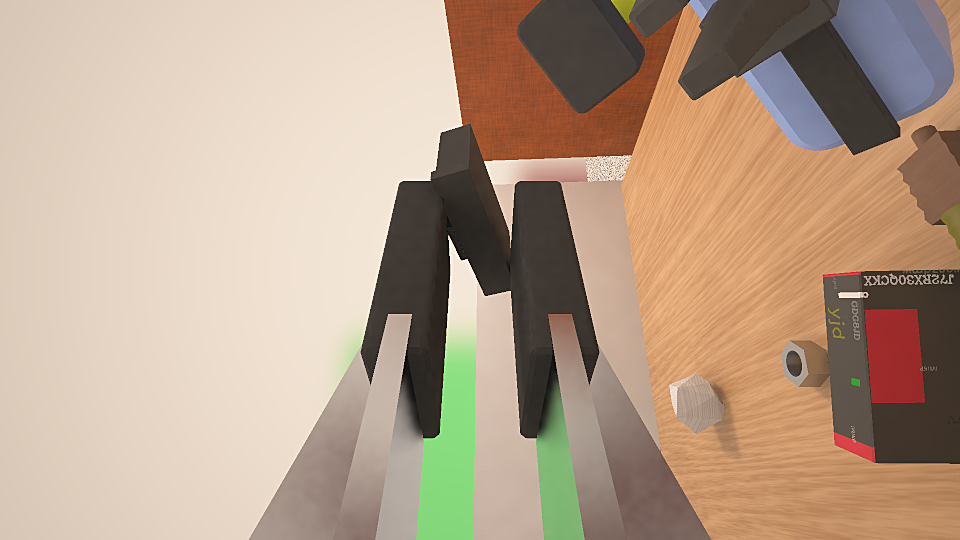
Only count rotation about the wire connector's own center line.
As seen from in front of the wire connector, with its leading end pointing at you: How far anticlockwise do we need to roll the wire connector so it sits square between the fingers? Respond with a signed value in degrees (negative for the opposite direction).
18.0
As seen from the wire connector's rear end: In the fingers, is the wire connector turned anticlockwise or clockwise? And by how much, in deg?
Anticlockwise, 18.0°
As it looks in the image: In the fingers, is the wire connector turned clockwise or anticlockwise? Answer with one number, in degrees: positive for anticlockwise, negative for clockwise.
18.0
